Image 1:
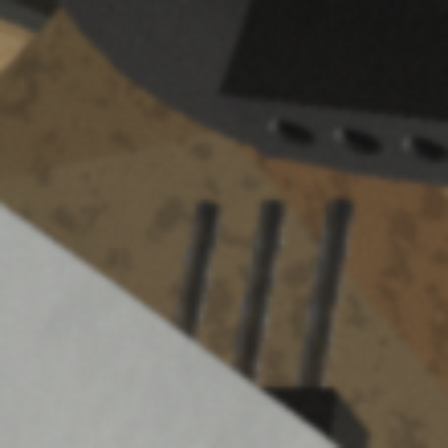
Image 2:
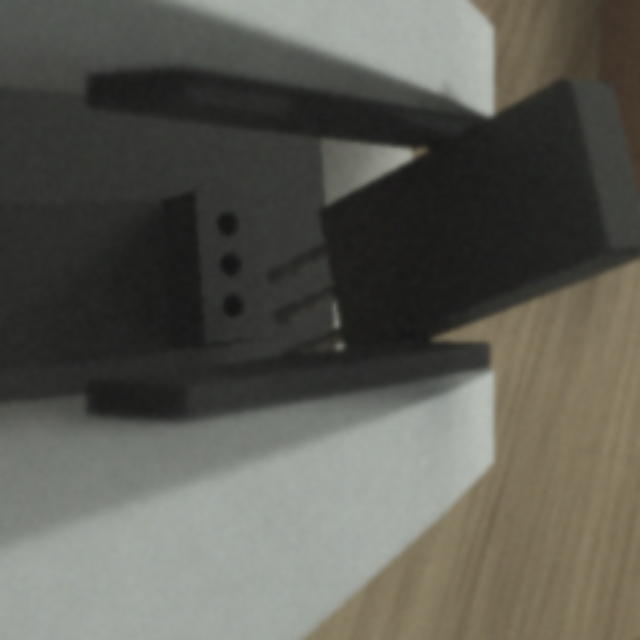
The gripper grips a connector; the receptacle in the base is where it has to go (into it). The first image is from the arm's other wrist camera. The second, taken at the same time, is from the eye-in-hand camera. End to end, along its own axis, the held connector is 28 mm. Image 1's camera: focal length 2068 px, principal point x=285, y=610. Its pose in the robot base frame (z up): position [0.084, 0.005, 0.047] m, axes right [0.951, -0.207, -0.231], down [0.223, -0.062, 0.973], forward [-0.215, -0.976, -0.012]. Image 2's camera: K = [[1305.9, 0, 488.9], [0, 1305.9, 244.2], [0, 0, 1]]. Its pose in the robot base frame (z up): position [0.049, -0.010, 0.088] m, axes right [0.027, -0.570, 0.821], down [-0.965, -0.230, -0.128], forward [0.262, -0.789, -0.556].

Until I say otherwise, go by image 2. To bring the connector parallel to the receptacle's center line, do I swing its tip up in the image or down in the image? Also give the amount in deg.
up, 9°
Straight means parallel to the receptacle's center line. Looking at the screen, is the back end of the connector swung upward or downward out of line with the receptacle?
upward
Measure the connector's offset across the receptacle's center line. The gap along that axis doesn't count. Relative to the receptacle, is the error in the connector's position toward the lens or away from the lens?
Away from the lens
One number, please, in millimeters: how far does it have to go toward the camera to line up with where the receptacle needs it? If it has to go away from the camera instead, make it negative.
+1.6 mm
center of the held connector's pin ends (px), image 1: x=274, y=205
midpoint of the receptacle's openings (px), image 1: x=358, y=141
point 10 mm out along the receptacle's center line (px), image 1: x=267, y=407
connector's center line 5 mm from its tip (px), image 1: x=251, y=333
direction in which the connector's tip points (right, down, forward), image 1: [0.16, -0.95, 0.27]
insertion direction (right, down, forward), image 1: [0.31, -0.93, 0.20]
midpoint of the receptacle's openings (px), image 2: x=230, y=265
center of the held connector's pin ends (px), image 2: x=280, y=317
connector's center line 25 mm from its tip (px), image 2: x=566, y=185
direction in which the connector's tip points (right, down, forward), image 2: [-0.66, 0.29, 0.69]
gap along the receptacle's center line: 1.8 mm
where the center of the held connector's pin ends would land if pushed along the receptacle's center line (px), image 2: x=263, y=319
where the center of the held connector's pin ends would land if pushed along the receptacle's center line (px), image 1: x=289, y=161
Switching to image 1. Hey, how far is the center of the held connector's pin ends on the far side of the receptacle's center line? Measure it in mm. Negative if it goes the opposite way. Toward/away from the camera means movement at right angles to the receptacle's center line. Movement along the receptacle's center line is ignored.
3.5
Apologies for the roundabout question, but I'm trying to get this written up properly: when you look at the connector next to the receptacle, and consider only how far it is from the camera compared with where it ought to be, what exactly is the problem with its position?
It's too far from the camera
